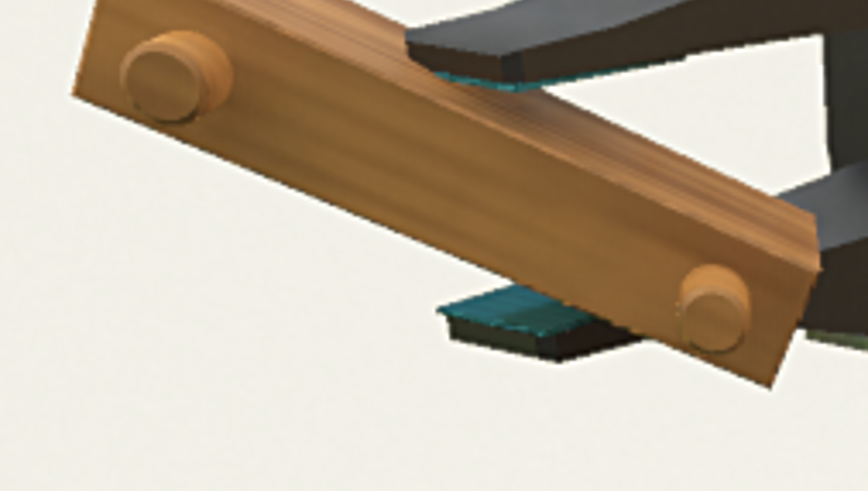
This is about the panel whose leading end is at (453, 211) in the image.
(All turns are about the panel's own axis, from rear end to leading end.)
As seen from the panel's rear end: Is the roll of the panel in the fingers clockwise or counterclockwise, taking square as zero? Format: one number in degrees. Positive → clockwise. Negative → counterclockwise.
-24.5
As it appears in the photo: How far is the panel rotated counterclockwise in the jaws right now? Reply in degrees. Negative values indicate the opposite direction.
-24.5
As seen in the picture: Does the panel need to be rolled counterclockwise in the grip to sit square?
yes
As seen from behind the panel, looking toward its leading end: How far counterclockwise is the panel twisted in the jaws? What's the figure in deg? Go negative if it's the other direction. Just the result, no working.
24.5
